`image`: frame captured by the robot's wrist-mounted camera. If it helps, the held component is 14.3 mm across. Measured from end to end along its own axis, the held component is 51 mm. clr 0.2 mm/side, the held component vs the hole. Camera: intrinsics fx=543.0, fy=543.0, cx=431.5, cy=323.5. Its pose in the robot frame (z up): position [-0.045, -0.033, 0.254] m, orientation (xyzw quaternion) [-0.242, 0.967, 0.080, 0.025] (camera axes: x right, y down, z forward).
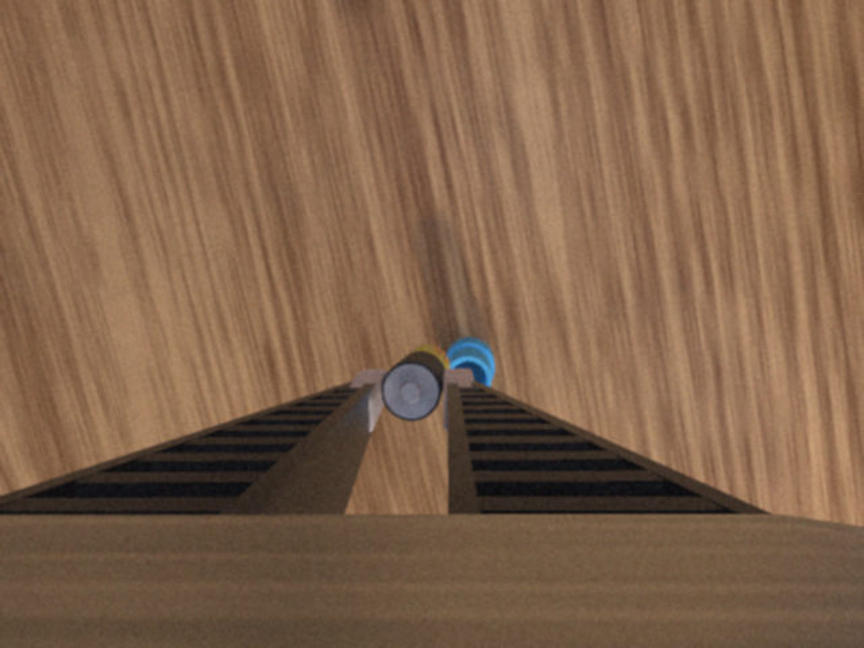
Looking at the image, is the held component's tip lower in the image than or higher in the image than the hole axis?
higher
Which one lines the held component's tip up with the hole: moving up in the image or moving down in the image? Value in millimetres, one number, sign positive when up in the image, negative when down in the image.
-15.6
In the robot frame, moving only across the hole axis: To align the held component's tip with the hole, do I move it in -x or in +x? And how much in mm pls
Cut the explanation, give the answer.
18.1 mm -x
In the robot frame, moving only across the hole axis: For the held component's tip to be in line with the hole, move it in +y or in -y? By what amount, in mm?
8.1 mm +y
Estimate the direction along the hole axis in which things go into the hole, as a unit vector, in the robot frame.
[0.00, 0.00, -1.00]
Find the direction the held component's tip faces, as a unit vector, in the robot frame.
[-0.04, 0.09, -1.00]
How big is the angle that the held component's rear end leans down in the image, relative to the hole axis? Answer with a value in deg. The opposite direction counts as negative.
-5.6
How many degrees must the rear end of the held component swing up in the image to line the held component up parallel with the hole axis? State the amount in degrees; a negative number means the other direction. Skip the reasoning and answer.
-5.6
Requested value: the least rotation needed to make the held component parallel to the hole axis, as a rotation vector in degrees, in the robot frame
[-5, -2, 0]
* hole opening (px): (468, 379)
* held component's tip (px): (428, 365)
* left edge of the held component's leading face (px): (406, 365)
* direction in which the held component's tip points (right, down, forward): [0.07, -0.04, 1.00]
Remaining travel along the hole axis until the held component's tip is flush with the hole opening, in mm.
Unclear when looking along the axis: probably 35 to 58 mm. A side view would settle it.
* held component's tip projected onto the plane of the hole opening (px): (438, 341)
